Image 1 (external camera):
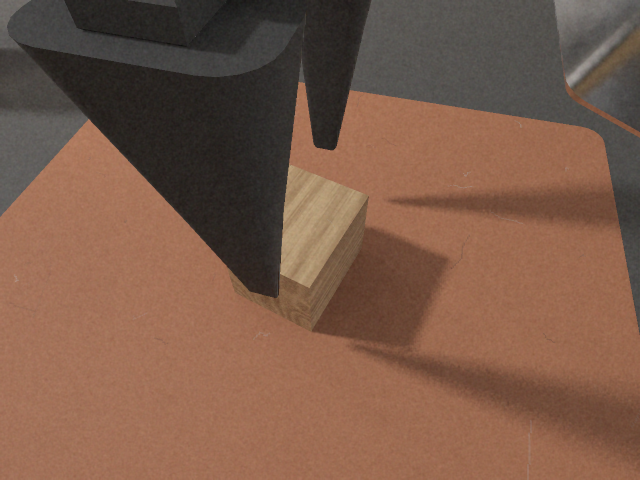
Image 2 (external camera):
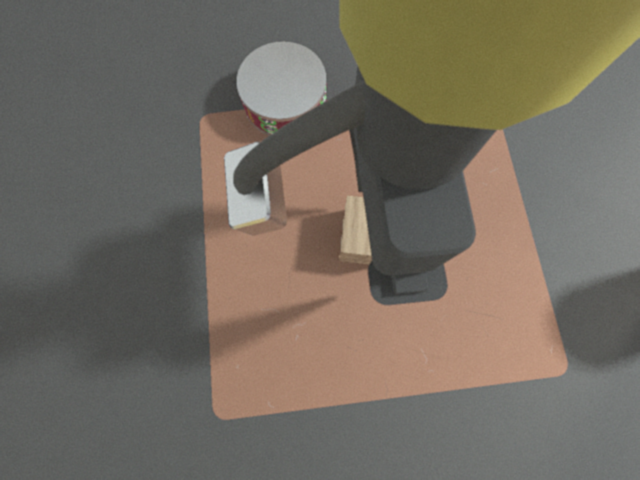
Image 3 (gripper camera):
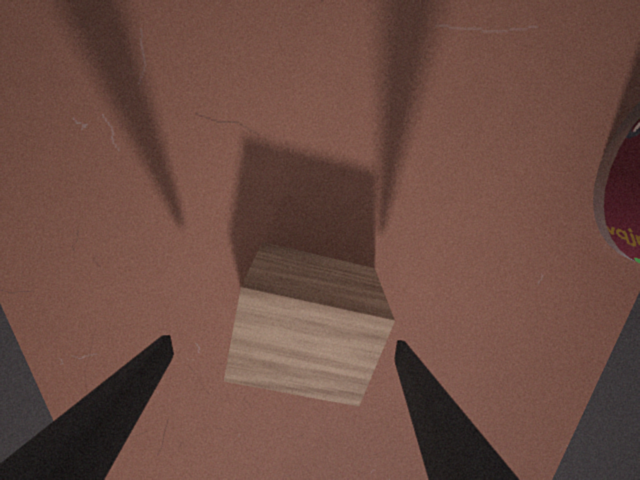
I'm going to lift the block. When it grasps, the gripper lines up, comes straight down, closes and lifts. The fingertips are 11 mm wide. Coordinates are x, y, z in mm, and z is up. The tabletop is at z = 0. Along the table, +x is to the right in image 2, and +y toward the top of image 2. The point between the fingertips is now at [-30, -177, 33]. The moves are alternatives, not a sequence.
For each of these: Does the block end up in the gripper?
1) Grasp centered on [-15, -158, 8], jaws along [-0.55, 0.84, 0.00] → No
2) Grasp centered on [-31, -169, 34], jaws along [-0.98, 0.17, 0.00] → Yes
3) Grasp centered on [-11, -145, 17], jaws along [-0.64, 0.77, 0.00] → No
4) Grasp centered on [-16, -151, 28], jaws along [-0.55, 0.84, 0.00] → No
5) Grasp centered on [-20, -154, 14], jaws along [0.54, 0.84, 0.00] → No
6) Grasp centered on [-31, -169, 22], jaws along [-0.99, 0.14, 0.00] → Yes
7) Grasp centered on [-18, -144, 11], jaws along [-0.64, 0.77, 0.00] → No
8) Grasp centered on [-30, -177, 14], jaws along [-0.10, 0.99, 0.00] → Yes
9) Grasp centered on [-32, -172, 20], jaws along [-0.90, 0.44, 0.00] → Yes
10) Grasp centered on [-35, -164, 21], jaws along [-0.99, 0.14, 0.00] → Yes
